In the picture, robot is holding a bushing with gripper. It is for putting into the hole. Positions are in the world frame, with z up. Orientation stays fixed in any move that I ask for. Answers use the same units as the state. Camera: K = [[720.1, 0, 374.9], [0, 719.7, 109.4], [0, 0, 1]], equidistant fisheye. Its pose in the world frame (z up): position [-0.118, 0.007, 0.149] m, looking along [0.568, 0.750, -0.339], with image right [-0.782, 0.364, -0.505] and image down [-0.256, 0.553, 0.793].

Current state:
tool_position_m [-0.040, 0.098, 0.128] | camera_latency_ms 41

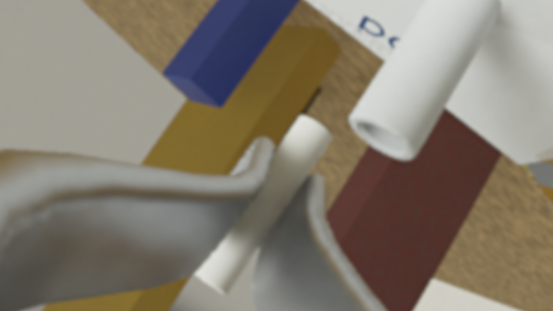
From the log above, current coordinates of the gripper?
[-0.040, 0.098, 0.128]
